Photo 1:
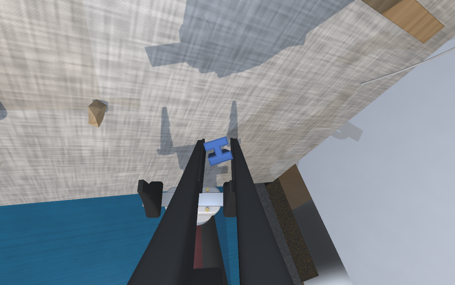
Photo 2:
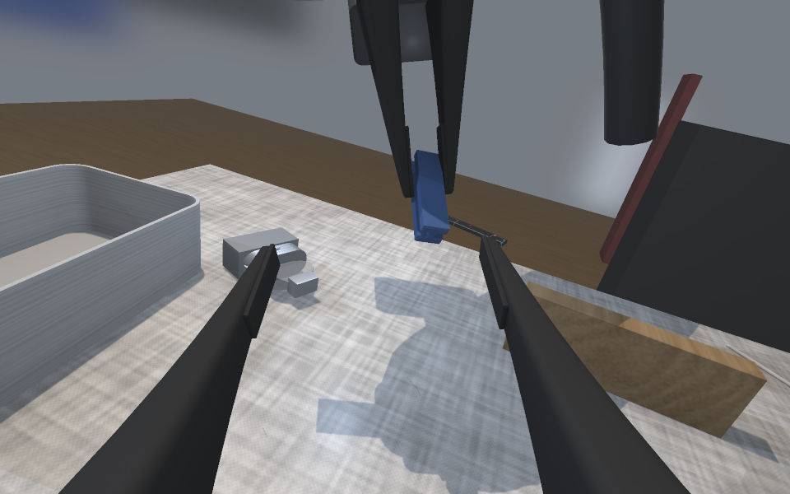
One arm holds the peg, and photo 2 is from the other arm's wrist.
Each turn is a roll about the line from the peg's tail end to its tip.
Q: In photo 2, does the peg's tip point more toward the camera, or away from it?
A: toward
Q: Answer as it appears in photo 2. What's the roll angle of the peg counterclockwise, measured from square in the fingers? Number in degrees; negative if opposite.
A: -15
